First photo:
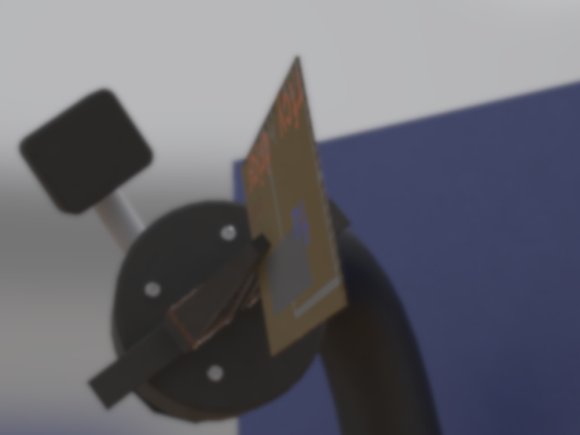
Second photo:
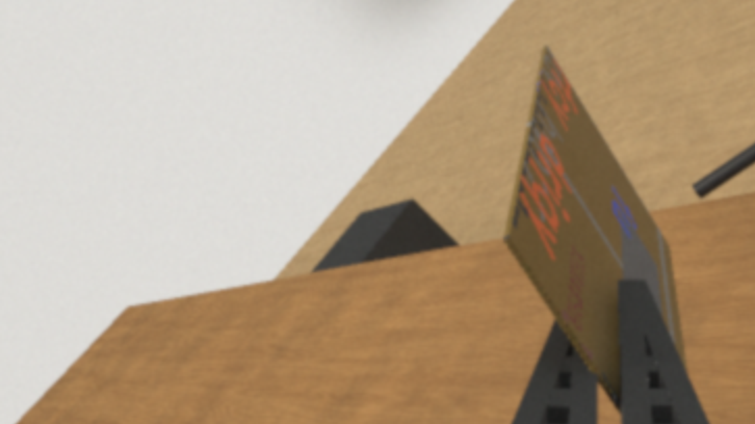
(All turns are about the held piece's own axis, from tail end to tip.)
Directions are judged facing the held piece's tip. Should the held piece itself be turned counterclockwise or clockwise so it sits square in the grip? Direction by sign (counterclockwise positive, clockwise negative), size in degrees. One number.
29
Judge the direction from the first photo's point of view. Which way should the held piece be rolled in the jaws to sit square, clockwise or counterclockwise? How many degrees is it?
29 degrees counterclockwise
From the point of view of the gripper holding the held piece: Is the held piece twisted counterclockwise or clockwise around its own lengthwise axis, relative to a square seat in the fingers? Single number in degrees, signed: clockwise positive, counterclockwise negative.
-29
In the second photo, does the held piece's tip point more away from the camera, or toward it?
away
